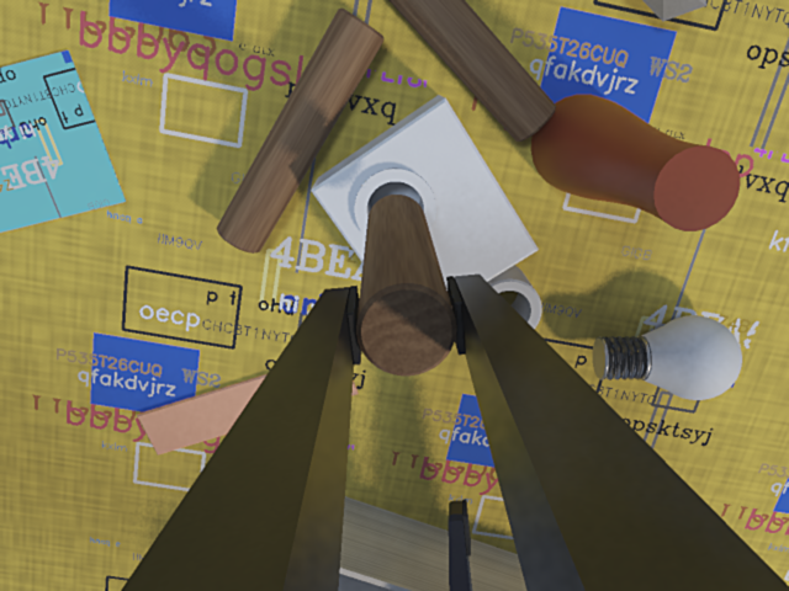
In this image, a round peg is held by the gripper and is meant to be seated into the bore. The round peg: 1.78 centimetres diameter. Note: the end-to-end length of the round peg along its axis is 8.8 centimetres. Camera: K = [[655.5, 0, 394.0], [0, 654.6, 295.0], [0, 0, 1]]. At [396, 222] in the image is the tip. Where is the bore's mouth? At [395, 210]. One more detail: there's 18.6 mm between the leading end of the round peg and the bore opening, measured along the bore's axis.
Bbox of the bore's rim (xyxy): [366, 181, 424, 237]
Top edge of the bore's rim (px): [395, 181]
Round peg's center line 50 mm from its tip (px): [401, 270]
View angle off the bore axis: 11.7°
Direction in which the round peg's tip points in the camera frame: [-0.02, -0.32, 0.95]
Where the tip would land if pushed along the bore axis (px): [395, 210]
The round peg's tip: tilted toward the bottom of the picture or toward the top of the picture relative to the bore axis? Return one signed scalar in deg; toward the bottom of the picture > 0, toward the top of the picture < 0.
+0.2
